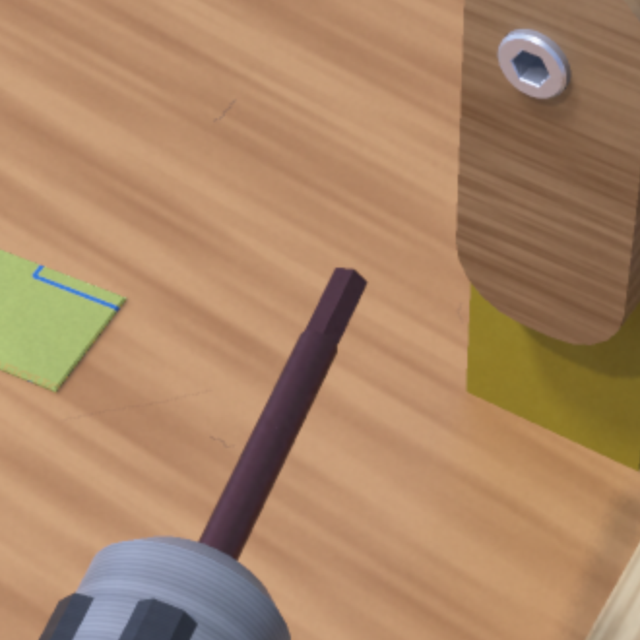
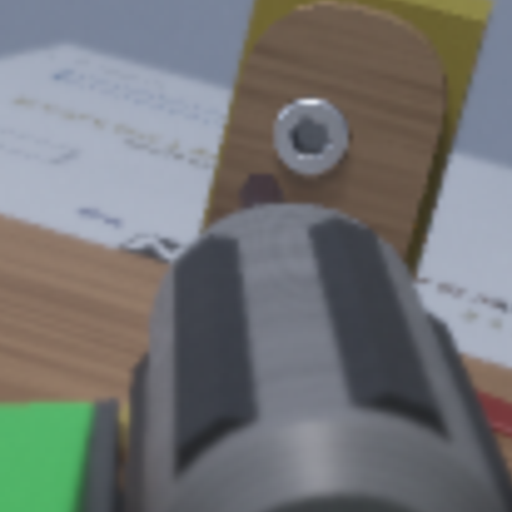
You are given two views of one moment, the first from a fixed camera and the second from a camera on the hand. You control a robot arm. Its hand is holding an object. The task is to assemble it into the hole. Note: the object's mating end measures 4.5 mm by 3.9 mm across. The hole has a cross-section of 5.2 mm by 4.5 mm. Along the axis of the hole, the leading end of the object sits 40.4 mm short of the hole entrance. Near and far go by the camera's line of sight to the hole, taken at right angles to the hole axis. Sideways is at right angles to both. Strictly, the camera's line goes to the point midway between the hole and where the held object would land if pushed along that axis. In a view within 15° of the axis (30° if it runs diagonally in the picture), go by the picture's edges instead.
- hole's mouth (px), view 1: [530, 68]
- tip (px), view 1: [350, 278]
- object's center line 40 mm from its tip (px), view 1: [213, 560]
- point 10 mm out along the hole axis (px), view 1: [488, 118]
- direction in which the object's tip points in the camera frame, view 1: [0.36, -0.75, 0.55]
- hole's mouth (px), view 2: [309, 138]
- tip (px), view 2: [261, 191]
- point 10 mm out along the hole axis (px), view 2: [299, 150]
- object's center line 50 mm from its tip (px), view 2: [289, 352]
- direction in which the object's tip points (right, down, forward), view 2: [-0.01, -0.39, 0.92]
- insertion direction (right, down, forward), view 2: [0.18, -0.31, 0.94]
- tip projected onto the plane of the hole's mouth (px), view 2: [309, 136]
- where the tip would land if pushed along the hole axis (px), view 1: [529, 66]
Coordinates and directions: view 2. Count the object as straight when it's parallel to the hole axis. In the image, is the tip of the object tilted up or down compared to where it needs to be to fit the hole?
up
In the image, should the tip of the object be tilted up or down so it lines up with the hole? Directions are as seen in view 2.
down
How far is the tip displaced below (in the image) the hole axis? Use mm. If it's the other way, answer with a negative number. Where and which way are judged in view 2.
-0.3
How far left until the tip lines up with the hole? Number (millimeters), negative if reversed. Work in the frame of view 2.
-0.1
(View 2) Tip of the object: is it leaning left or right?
Left.
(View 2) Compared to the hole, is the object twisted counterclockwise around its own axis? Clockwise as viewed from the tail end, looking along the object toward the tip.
yes
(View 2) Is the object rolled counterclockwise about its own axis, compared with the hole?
yes
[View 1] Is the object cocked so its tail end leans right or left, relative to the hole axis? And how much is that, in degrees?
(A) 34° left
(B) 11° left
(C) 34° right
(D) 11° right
D
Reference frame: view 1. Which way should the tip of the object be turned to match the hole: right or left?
Right
